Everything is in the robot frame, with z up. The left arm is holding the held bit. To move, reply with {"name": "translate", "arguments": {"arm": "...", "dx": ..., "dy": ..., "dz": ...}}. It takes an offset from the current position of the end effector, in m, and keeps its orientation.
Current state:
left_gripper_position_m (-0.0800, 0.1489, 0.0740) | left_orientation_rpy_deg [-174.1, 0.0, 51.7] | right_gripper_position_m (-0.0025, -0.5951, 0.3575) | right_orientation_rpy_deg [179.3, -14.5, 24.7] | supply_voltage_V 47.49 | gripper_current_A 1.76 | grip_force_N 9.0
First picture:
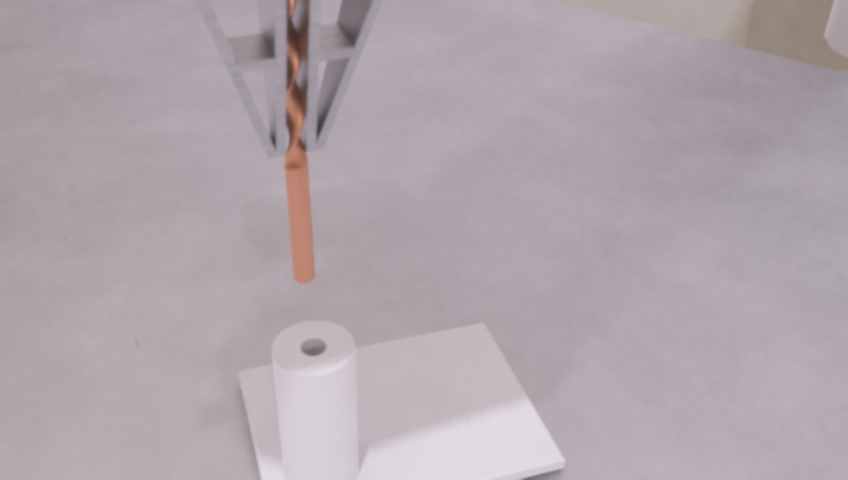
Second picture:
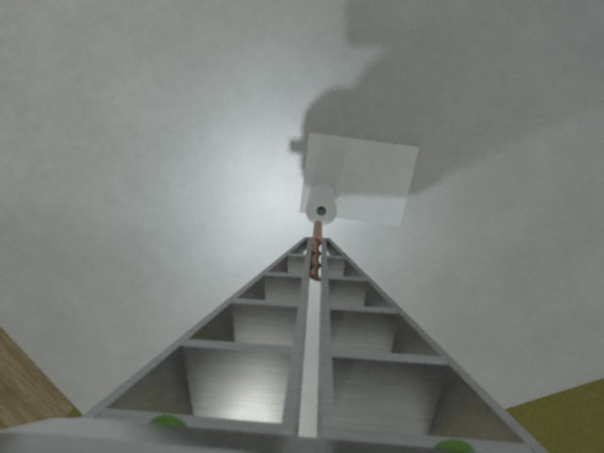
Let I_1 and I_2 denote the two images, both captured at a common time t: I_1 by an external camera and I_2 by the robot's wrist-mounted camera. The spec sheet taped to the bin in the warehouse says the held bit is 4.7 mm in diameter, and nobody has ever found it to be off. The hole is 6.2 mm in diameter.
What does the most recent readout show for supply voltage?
47.49 V
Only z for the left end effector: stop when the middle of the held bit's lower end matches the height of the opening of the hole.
{"name": "translate", "arguments": {"arm": "left", "dx": 0.0000, "dy": 0.0000, "dz": -0.0222}}
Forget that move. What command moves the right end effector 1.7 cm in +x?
{"name": "translate", "arguments": {"arm": "right", "dx": 0.0170, "dy": 0.0000, "dz": 0.0000}}
